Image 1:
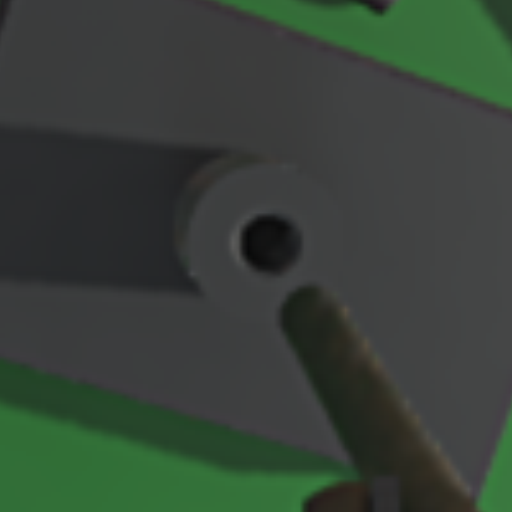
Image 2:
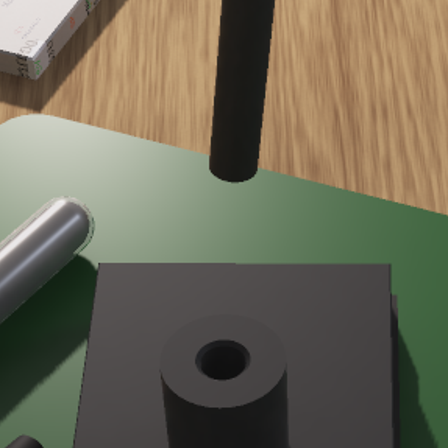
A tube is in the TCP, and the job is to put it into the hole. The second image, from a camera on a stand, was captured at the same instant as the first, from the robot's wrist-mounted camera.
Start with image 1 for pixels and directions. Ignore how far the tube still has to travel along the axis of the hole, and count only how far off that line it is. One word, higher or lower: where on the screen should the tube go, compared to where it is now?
higher

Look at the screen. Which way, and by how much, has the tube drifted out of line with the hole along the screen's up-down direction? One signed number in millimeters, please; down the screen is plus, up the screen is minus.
+4 mm

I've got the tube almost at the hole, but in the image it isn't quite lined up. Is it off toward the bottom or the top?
bottom

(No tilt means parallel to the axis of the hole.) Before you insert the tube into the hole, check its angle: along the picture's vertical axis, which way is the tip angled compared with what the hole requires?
Up

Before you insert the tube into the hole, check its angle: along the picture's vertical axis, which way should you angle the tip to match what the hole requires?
Down

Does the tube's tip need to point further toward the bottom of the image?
Yes

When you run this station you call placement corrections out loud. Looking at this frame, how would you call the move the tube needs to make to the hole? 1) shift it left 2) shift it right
2

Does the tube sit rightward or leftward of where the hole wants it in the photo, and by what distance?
Leftward, 1 mm
